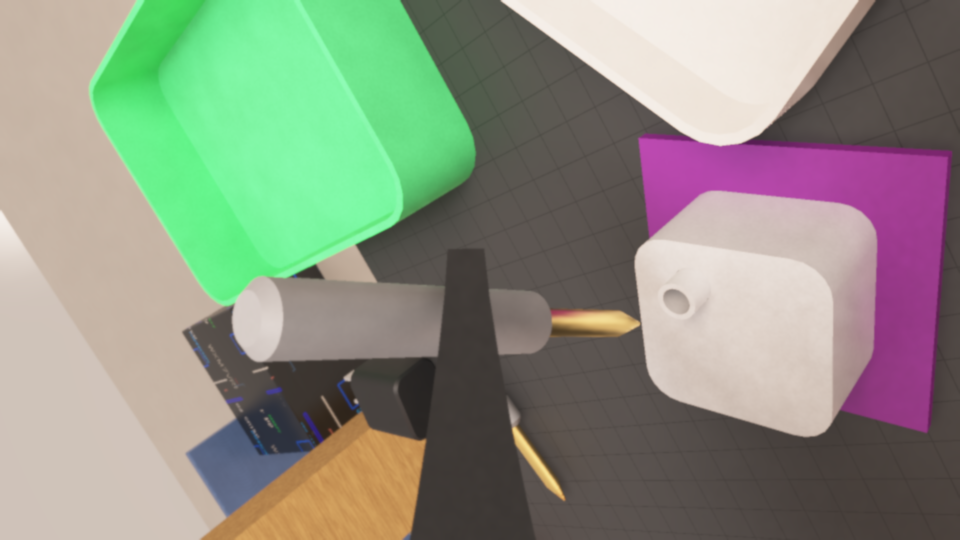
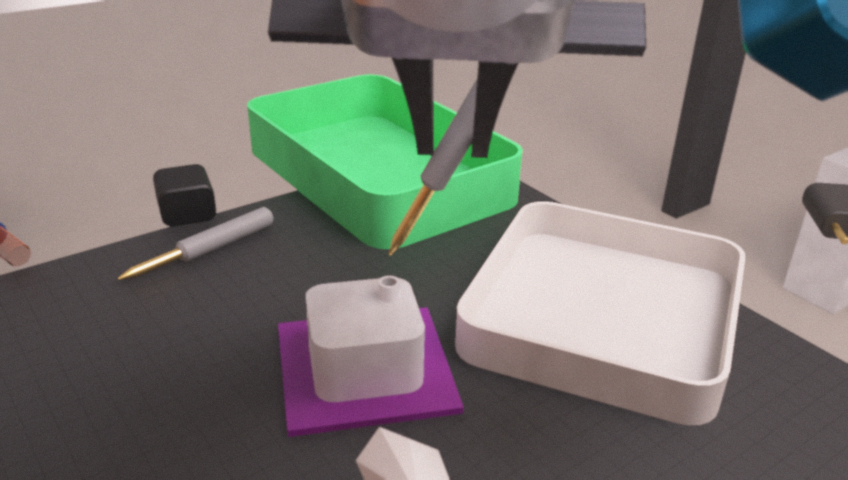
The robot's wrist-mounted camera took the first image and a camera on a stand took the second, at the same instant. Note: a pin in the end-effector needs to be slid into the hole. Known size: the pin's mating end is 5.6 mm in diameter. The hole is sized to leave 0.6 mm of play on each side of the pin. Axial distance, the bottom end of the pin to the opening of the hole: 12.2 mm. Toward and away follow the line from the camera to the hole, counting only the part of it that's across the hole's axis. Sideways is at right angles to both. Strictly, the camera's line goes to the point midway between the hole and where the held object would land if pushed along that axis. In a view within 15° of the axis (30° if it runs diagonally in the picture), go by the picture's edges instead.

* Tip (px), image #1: (638, 323)
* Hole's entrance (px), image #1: (676, 301)
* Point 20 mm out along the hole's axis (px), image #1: (632, 346)
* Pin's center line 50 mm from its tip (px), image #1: (483, 321)
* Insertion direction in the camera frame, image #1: [0.63, -0.46, 0.62]
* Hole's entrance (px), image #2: (389, 281)
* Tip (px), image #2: (389, 255)
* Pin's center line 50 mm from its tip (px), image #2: (446, 158)
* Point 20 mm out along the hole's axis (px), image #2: (389, 243)
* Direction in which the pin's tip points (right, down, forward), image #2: [-0.50, 0.82, 0.28]
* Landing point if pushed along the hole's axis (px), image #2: (389, 278)
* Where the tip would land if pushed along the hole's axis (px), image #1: (664, 297)
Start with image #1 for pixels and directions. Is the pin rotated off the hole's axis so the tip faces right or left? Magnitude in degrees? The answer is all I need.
Right, 22.7°
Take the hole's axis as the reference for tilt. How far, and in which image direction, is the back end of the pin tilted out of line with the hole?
22.7° to the left
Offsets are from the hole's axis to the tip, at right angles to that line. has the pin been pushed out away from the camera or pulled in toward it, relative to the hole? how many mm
pushed out away from the camera, 1.4 mm
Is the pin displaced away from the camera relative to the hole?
Yes
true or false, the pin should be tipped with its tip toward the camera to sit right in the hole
true
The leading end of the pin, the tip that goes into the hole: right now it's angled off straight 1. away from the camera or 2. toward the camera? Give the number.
1
